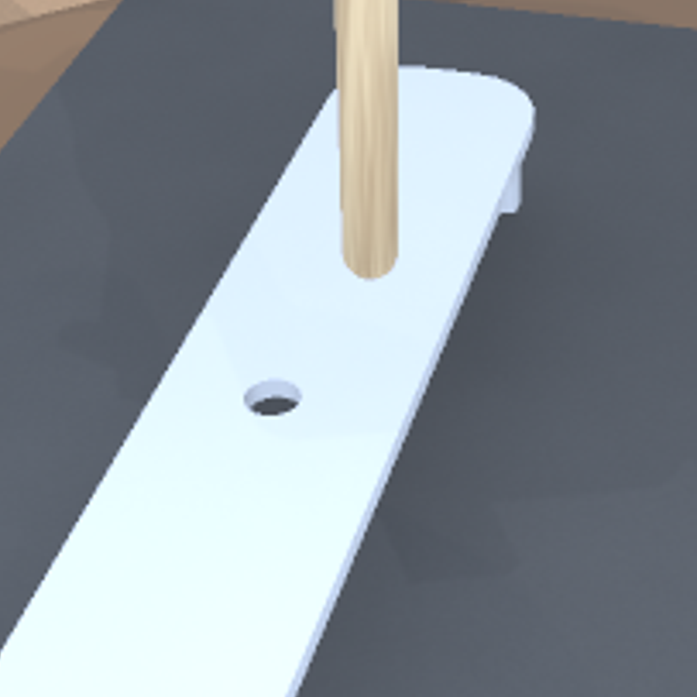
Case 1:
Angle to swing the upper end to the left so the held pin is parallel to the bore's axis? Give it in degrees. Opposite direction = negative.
+2

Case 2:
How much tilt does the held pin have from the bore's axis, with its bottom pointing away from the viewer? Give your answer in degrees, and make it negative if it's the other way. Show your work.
If it were straight, the held pin would be seen about 55° from end-on
It's seen about 47° from end-on
Its upper end leans 55 - 47 = 8° toward the viewer, so its bottom points away from the viewer
Answer: +8

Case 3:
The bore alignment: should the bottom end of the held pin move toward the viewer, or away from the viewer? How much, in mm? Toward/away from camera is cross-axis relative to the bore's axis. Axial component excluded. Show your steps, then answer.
Bottom at (370, 271), bore at (272, 397)
Gap along the axis ≈ 11.9 mm
Pushed straight in, it lands at (376, 362)
Its miss has a component of 25.7 px away from the viewer
Scale that way ≈ 5.85 px/mm
Offset = 25.7 / 5.85 = 4.4 mm
Answer: Toward, 4.4 mm
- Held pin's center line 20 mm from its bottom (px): (368, 116)
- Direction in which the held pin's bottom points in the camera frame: [-0.05, 0.66, 0.75]
